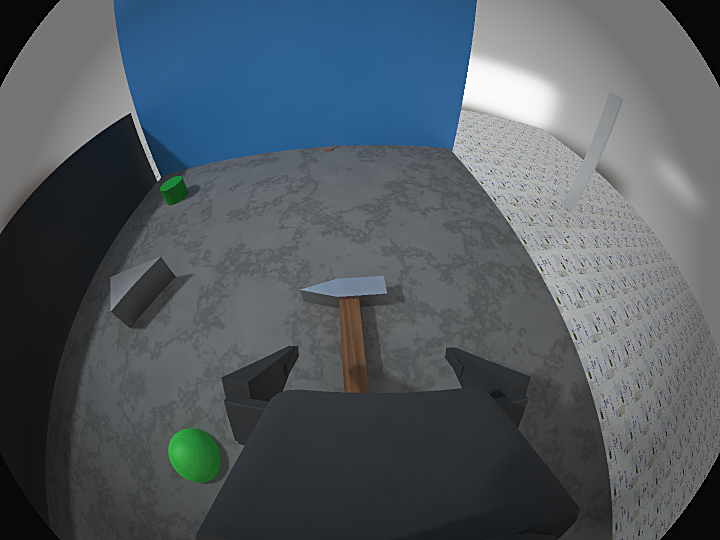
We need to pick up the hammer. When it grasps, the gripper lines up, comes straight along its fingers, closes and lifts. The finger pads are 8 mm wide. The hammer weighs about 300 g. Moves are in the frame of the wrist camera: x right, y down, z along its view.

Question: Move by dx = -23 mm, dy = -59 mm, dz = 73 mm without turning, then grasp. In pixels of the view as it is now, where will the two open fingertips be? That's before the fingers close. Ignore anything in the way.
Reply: (292, 268) and (400, 270)

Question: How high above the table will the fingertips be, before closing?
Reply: 41 mm

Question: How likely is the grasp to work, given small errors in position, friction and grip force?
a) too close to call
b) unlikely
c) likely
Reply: b

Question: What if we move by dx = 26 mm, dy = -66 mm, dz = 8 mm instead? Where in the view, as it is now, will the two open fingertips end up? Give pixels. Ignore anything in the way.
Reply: (335, 257) and (476, 261)

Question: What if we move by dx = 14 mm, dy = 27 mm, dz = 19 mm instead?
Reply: (322, 376) and (450, 374)

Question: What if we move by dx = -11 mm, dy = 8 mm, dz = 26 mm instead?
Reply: (293, 349) and (421, 352)

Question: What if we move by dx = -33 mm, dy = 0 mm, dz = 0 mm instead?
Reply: (256, 348) and (400, 354)
